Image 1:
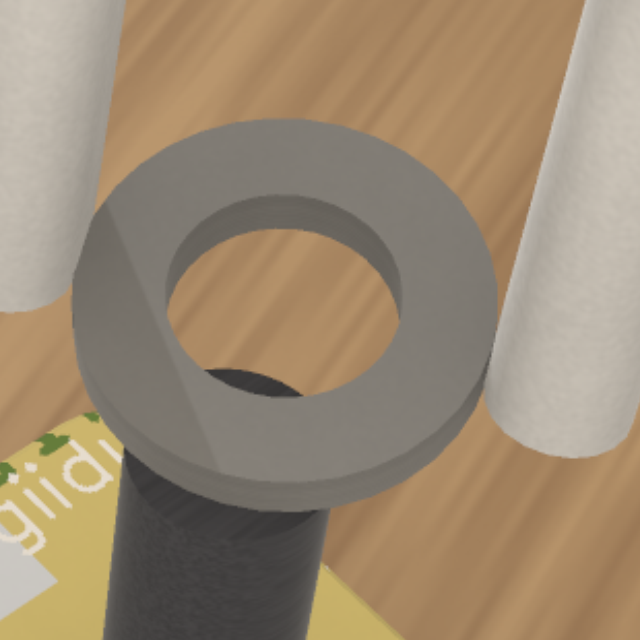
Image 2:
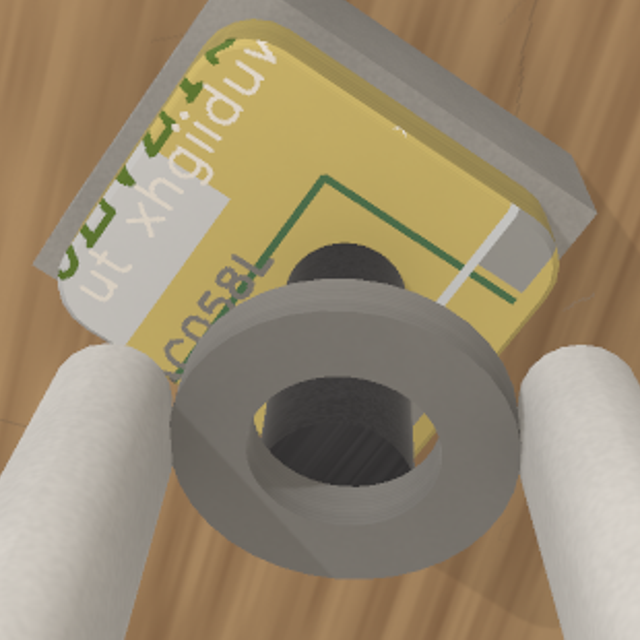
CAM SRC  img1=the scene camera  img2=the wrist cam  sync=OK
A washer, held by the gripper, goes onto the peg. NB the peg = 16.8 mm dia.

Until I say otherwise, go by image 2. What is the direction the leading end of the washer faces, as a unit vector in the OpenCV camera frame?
[0.07, -0.45, 0.89]

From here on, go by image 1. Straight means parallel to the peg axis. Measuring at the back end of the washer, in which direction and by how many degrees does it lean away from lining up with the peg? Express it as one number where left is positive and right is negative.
+4°

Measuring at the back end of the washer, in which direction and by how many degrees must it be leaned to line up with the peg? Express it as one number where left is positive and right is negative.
-4°

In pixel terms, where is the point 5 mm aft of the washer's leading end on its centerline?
(283, 294)

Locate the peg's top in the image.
(231, 452)

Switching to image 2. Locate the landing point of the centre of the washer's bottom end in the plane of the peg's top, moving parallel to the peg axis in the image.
(347, 399)

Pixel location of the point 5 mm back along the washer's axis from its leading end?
(343, 453)

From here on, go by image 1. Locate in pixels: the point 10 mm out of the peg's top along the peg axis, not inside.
(243, 372)

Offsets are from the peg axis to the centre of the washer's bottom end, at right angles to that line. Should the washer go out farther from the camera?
No

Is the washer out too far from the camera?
Yes

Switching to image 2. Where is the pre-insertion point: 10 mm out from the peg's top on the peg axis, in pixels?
(330, 558)

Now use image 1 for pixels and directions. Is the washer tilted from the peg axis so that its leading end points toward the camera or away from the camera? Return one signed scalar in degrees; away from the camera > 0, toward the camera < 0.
10

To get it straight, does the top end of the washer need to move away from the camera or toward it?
Away

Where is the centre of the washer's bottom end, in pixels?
(282, 327)

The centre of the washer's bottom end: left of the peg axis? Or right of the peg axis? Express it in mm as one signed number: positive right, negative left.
2.5

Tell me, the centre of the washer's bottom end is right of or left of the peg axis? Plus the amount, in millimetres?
right, 2.5 mm

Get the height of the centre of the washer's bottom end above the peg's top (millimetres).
3.0 mm

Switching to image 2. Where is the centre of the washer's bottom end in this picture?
(347, 416)

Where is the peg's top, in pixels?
(334, 494)

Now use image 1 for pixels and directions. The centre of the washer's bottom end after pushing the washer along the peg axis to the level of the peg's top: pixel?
(278, 351)
